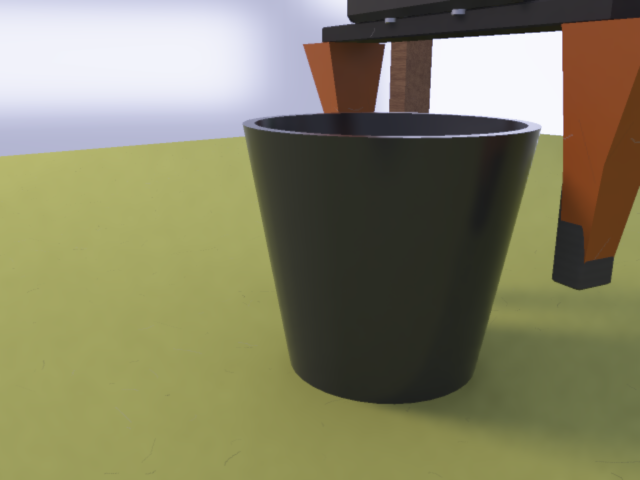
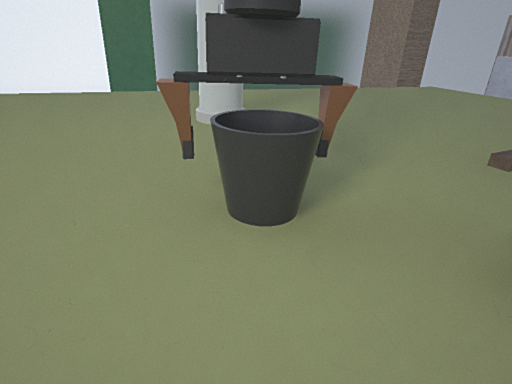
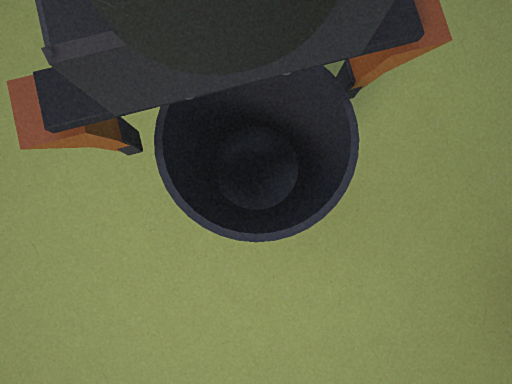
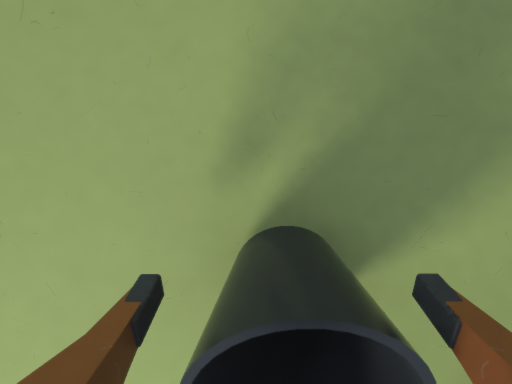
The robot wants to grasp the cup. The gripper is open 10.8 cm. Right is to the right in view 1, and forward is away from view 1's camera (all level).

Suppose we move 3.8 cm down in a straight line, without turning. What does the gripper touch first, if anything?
The cup
